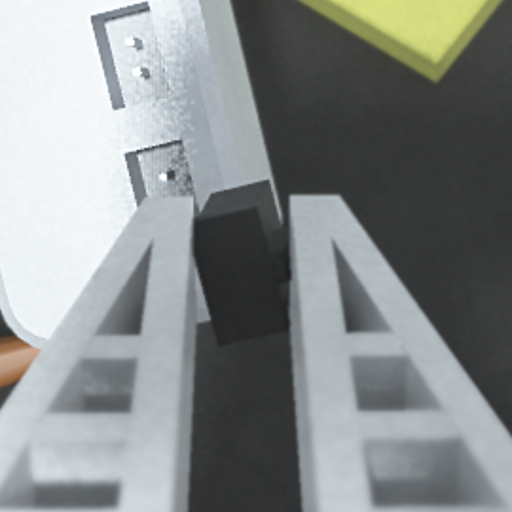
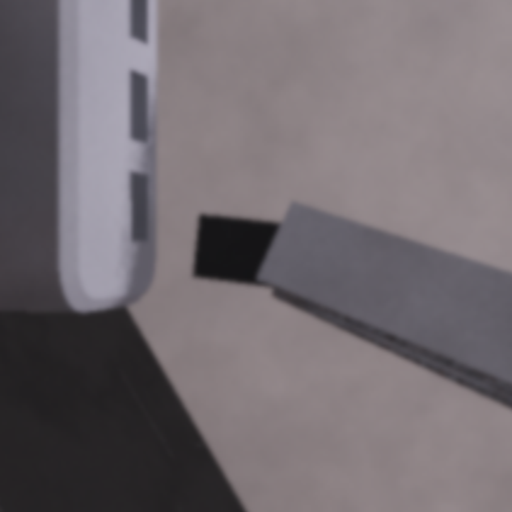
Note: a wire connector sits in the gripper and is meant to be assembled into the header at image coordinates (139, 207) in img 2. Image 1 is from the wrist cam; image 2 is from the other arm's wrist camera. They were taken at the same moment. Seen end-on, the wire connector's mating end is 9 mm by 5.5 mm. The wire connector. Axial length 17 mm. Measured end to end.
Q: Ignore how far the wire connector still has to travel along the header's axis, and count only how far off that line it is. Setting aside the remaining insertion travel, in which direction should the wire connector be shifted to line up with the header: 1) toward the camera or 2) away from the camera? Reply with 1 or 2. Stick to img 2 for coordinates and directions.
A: 1
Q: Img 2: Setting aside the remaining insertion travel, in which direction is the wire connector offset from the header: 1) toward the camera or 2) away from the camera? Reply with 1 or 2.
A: 2
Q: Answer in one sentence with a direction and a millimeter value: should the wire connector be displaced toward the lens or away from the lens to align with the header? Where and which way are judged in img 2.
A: It should be displaced 8.1 mm toward the lens.
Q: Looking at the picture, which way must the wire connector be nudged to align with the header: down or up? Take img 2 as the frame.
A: Up
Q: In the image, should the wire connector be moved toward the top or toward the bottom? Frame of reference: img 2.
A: Top
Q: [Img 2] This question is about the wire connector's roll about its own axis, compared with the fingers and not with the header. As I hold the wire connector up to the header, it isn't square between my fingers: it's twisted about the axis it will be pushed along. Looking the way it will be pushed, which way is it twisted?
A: Counterclockwise
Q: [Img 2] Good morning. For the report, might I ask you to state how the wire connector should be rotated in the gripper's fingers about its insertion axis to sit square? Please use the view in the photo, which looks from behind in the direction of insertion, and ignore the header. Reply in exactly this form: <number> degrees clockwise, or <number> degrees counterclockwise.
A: 14 degrees clockwise
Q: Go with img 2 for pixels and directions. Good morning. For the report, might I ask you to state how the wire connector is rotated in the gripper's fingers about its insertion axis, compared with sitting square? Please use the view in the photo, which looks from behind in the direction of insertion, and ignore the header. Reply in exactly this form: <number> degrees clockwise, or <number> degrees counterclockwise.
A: 14 degrees counterclockwise
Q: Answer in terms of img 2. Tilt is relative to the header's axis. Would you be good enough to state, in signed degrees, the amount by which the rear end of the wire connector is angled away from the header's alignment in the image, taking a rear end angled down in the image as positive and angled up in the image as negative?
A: +7°
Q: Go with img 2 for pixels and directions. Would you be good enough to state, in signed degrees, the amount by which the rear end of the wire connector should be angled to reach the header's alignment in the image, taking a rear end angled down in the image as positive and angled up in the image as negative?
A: -7°
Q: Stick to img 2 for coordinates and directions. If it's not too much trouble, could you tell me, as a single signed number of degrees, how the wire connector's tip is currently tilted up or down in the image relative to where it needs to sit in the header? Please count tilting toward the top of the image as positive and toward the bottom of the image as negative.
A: +7°
